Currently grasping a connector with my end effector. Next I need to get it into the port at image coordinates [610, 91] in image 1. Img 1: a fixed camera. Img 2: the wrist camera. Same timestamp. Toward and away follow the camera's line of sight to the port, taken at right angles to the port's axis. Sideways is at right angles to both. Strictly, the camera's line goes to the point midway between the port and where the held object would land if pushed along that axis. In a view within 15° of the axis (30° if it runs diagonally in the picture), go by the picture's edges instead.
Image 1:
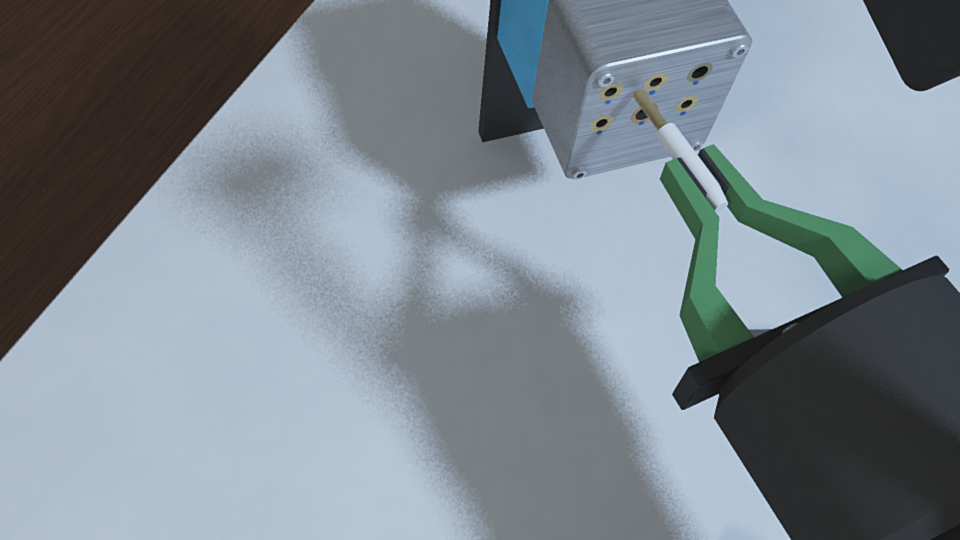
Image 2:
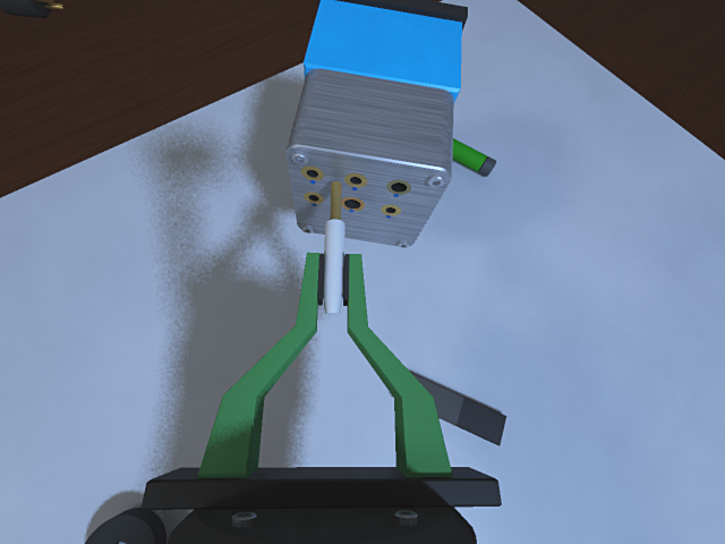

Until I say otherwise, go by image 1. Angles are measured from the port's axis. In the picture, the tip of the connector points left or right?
left

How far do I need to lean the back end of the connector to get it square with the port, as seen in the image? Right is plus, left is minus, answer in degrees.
-7°

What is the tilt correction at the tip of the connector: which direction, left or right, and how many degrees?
Right, 7°

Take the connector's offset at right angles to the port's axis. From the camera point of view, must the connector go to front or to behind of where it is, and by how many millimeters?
To front, 5.7 mm

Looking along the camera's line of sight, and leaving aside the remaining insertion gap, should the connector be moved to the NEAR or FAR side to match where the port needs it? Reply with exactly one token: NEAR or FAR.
NEAR

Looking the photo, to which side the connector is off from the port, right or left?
Right

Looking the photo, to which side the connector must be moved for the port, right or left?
Left
